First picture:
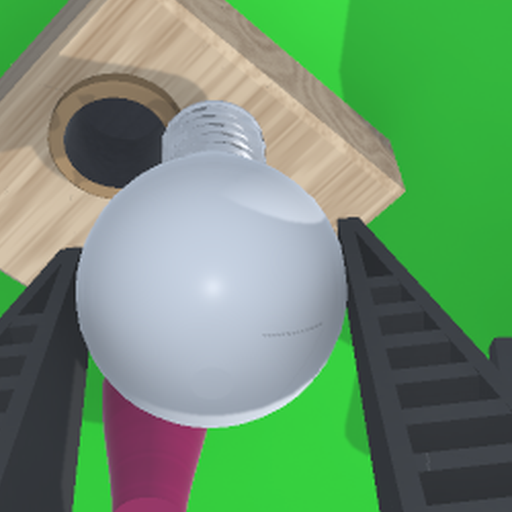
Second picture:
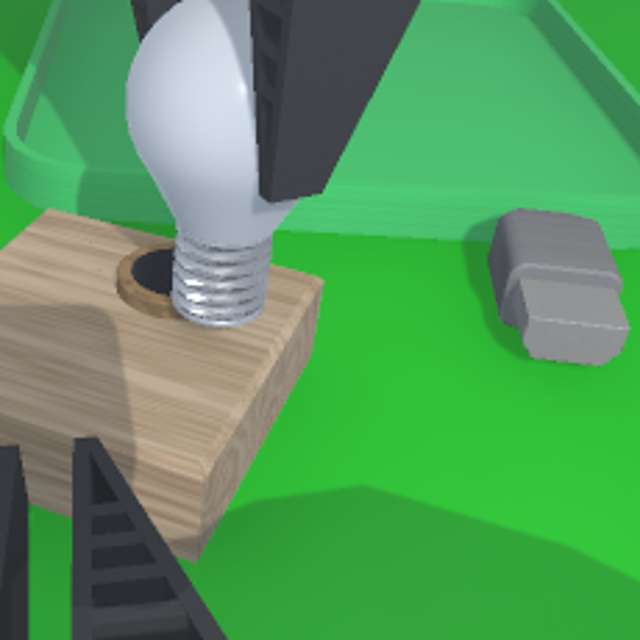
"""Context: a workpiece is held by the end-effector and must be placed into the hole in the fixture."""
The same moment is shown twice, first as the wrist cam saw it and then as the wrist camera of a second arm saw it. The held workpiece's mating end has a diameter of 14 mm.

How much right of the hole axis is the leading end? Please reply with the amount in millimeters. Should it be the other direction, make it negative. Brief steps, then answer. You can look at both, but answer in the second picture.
Leading end at (218, 303), hole at (176, 271)
Gap along the axis ≈ 2.4 mm
Pushed straight in, it lands at (216, 316)
Its miss has a component of 43.3 px right
Scale that way ≈ 6.57 px/mm
Offset = 43.3 / 6.57 = 6.6 mm
Final answer: 6.6
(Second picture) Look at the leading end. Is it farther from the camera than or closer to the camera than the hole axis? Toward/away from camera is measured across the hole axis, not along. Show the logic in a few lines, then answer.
The second picture: leading end at (218, 303), hole at (176, 271)
The first picture: leading end at (214, 142), hole at (116, 144)
Let g be the gap along the axis, d the offset away from the second picture's camera, and s the offset to the right in the second picture
s ≈ 6.6 mm
In the second picture it looks -4.2 mm out along the axis: 0.85 g + 0.52 d - 0.01 s = -4.2
In the first picture it looks 12.8 mm across the axis (right is positive): -0.98 d + 0.18 s = 12.8
Solving: g = 2.4 mm, d = -11.8 mm
Final answer: Closer
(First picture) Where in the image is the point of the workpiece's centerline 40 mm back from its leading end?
(212, 344)
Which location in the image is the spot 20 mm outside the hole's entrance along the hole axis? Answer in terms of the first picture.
(101, 227)
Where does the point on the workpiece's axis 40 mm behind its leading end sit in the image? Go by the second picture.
(243, 34)
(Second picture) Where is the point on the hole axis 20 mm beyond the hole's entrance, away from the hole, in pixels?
(184, 155)
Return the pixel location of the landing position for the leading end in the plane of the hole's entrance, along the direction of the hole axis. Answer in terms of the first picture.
(214, 133)
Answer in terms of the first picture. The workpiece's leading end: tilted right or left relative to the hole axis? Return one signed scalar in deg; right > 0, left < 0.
0
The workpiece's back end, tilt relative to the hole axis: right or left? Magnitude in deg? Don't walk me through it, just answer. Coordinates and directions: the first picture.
0°
